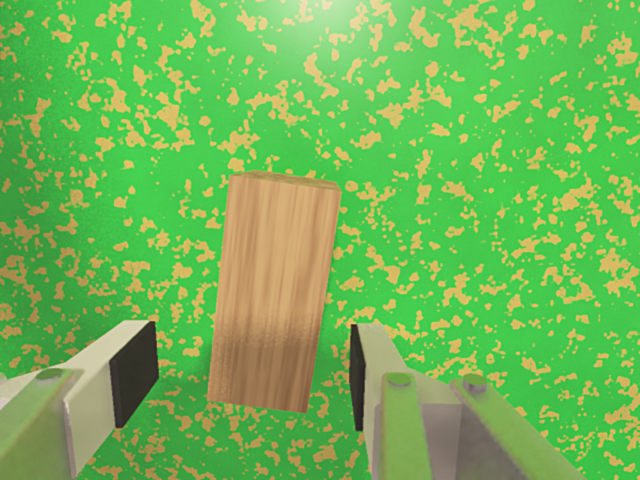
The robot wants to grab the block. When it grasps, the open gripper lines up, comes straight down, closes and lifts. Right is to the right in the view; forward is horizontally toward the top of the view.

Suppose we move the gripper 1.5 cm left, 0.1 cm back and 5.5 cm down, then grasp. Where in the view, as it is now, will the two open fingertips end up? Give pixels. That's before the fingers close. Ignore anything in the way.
(173, 289) and (304, 291)

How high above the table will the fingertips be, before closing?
3.0 cm

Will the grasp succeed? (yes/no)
no
